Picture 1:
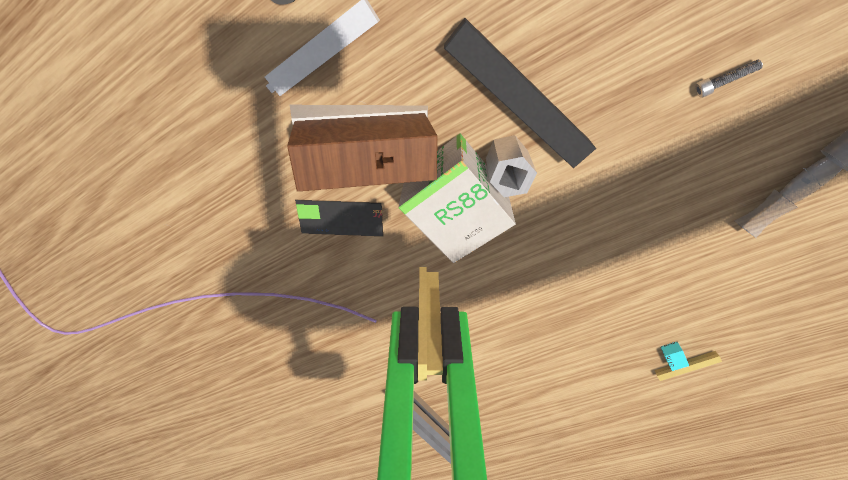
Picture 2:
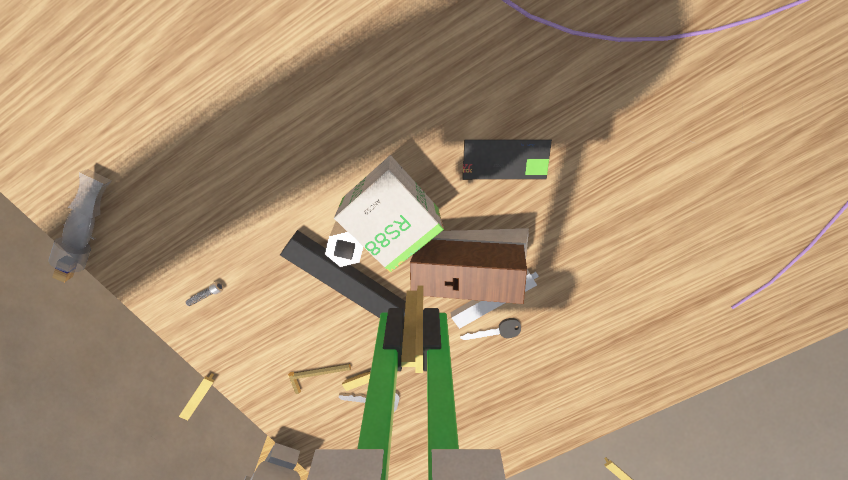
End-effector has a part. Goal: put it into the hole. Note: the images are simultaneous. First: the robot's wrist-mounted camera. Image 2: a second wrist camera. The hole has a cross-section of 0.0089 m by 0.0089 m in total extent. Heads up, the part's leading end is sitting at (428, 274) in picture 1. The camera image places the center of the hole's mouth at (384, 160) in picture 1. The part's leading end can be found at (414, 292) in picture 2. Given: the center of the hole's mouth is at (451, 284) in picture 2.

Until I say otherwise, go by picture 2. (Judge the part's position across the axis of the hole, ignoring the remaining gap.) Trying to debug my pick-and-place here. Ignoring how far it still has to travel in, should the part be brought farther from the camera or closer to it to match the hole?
Farther

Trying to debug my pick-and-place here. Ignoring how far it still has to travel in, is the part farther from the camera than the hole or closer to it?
Closer

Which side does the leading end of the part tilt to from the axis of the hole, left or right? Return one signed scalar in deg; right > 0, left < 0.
-9

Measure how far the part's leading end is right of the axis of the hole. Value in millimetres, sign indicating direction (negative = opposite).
-18.8
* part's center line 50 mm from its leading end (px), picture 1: (430, 366)
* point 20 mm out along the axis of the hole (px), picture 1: (388, 177)
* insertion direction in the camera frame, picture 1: [-0.17, -0.56, 0.81]
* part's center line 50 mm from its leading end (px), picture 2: (412, 360)
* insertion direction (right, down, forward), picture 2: [0.17, -0.40, 0.90]
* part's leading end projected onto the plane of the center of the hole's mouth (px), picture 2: (432, 243)
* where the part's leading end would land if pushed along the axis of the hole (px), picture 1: (409, 206)

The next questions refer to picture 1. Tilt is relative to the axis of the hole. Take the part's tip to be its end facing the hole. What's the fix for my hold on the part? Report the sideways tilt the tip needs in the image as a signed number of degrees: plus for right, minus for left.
-9°

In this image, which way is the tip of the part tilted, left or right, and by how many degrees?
Right, 9 degrees

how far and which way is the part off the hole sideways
7.1 mm right
